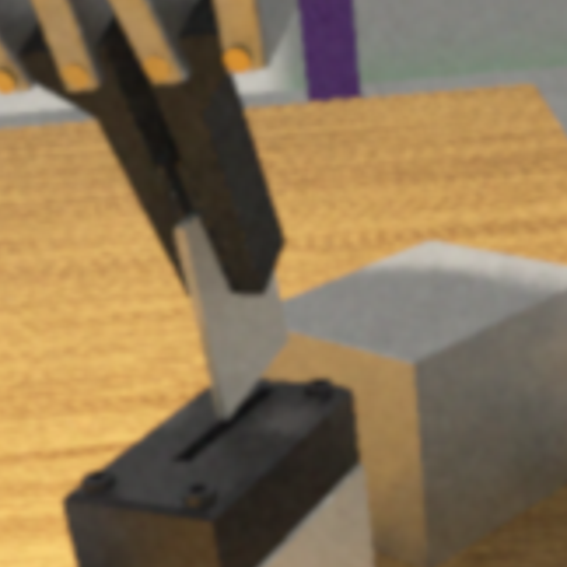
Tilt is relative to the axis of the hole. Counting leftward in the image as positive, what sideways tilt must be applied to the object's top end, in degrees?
-4°
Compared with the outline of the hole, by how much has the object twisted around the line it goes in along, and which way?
Anticlockwise, 5°.
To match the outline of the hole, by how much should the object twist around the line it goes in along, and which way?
Clockwise, 5°.
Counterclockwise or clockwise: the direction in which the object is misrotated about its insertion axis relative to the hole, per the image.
counterclockwise
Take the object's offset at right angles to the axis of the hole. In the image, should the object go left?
Yes
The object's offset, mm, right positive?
7.1 mm
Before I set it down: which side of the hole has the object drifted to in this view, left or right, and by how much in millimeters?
Right, 7.1 millimeters
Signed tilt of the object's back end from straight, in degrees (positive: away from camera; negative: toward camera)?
-4°
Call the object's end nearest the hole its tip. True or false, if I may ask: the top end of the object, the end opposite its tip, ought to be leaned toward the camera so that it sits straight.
False
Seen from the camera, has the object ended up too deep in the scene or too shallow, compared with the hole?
Too deep
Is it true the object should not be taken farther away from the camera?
Yes
